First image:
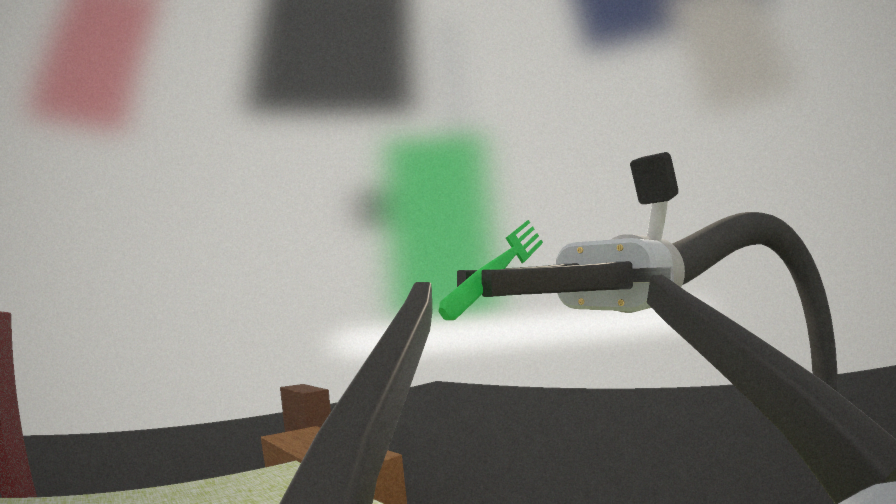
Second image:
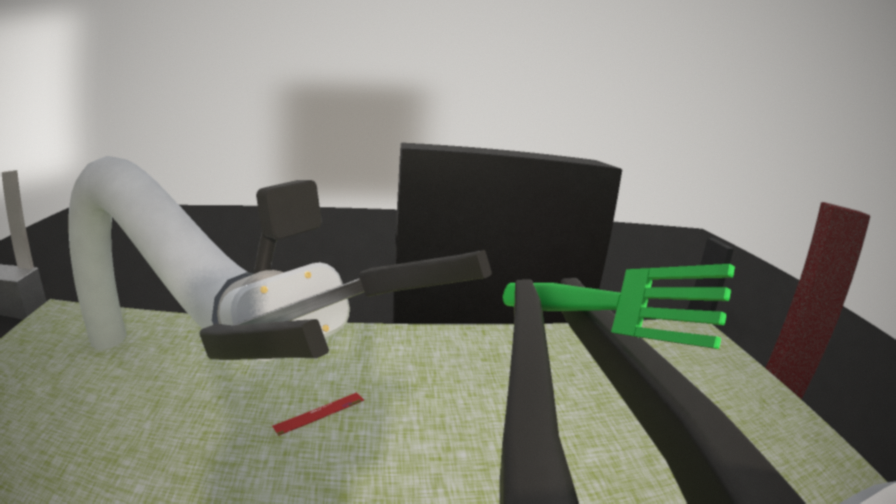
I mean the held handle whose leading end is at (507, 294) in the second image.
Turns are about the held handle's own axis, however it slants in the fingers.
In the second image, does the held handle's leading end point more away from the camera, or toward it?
Away
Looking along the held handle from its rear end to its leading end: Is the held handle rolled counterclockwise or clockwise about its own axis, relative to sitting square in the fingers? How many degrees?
Clockwise, 19°
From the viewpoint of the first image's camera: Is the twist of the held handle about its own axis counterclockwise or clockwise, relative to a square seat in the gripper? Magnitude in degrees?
Counterclockwise, 19°
